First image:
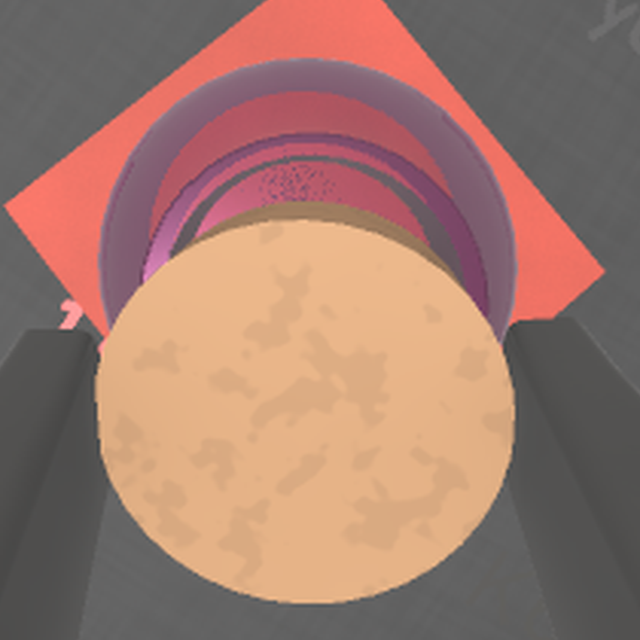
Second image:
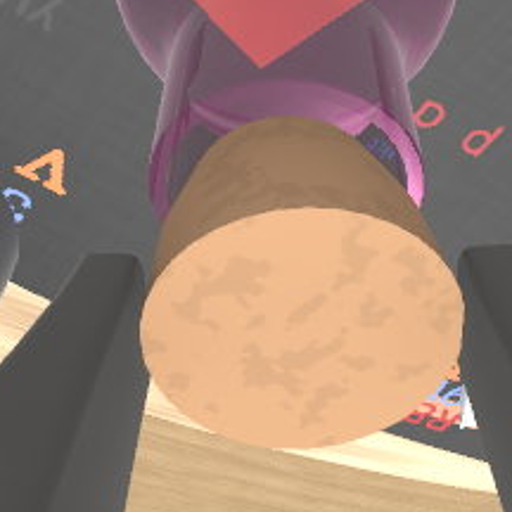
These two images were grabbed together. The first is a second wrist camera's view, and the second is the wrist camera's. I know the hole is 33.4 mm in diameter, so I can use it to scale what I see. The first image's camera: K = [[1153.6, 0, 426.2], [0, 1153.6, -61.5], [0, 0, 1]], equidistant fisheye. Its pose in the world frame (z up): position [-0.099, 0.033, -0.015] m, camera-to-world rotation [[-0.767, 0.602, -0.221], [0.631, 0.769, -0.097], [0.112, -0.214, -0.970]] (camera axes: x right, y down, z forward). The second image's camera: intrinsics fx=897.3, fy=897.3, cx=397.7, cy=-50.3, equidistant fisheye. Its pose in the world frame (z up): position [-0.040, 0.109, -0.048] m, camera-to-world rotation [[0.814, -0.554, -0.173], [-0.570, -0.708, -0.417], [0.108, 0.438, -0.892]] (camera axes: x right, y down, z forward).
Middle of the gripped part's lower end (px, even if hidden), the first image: [315, 328]
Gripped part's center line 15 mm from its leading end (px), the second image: [295, 269]
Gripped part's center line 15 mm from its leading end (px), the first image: [309, 373]
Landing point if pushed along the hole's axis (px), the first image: [314, 324]

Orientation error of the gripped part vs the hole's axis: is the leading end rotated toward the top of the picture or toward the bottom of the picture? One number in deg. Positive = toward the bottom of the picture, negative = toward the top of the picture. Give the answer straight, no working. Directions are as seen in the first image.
-9.7

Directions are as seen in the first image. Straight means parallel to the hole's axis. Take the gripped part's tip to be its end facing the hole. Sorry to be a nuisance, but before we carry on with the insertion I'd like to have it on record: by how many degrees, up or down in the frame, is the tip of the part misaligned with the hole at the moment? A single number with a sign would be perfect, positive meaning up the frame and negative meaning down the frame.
+9.7°

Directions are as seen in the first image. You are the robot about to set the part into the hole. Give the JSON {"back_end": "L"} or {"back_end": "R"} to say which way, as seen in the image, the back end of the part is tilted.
{"back_end": "L"}

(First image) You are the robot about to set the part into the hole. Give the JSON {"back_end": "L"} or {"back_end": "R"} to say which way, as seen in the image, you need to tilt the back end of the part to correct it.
{"back_end": "R"}
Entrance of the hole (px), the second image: [287, 194]

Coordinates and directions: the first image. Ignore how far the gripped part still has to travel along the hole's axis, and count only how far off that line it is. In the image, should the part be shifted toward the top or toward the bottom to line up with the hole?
Toward the top

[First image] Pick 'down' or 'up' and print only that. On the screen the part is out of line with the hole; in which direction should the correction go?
up
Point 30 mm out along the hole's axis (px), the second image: [291, 367]
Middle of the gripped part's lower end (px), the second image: [286, 202]
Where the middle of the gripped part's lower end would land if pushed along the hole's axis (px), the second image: [286, 183]
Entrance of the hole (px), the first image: [314, 306]
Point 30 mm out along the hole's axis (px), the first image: [319, 343]

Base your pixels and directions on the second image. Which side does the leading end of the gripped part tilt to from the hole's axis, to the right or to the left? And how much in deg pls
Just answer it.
3.2° left

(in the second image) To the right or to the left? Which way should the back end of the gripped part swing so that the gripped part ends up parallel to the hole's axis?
Left
